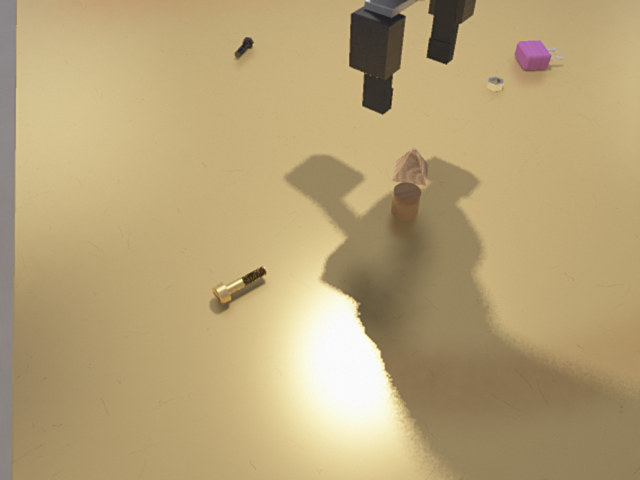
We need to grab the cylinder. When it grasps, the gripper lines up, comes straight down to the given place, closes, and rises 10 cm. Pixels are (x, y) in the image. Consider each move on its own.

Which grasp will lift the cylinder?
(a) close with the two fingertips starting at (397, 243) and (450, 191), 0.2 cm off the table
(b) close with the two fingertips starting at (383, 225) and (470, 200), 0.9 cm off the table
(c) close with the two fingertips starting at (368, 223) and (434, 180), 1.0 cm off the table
(c)

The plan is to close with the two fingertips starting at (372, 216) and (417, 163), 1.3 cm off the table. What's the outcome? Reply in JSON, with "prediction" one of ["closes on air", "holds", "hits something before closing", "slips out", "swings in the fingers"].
{"prediction": "hits something before closing"}

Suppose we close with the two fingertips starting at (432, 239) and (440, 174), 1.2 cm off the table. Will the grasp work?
No.

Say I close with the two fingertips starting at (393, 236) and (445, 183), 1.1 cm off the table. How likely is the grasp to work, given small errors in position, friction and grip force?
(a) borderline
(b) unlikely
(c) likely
a
